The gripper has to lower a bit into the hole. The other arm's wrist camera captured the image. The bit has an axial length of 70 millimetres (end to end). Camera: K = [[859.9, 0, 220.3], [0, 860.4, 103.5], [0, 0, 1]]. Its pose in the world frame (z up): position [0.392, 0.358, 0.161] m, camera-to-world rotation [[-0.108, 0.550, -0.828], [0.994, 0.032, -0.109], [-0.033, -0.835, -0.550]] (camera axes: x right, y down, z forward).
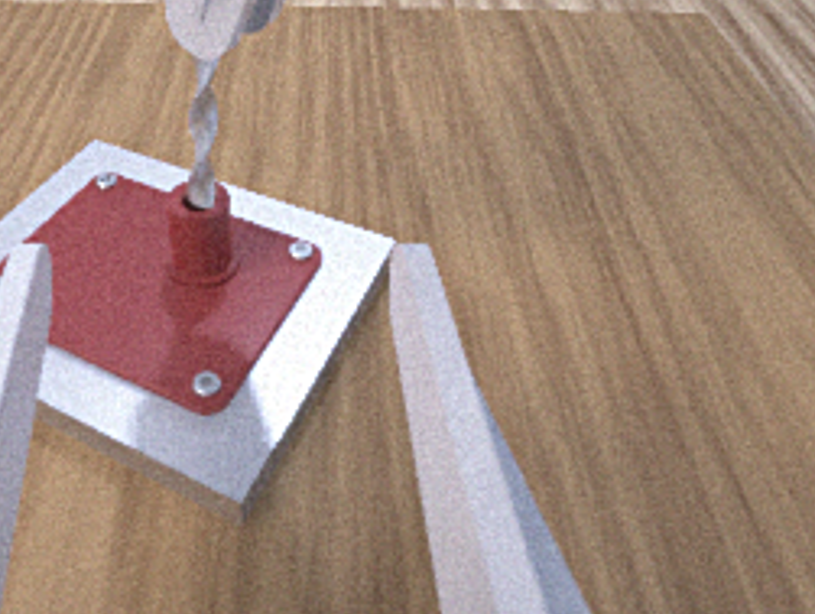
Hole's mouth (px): (198, 198)

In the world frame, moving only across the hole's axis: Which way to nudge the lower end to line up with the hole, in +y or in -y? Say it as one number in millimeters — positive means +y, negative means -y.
-1.1

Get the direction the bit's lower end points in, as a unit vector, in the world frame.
[0.20, -0.05, -0.98]

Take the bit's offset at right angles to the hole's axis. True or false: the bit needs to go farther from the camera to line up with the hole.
True

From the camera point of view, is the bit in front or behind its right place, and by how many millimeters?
In front, 4.3 mm

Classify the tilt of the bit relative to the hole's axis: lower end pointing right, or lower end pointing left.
Left

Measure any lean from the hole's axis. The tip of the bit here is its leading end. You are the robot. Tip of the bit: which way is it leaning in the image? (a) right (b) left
b

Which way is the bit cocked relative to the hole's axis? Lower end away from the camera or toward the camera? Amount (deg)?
Toward, 11°

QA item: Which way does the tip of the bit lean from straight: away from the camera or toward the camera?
The tip leans 11° toward the camera.
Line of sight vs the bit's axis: 61°
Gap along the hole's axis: 2.4 mm
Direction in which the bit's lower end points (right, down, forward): [-0.04, 0.93, 0.38]
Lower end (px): (200, 202)

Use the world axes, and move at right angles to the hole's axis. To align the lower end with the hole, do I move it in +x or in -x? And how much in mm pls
-x, 4.2 mm
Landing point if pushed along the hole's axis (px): (200, 210)
